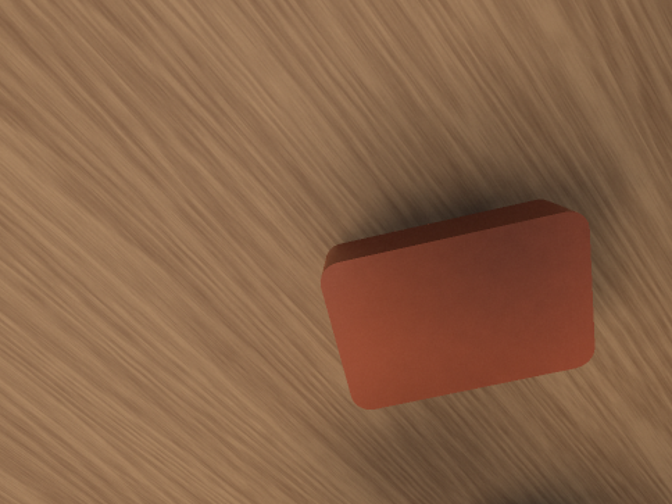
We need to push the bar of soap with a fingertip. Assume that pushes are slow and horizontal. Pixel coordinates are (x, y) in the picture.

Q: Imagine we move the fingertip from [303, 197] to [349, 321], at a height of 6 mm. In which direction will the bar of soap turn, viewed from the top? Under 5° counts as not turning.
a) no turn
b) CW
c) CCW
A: c
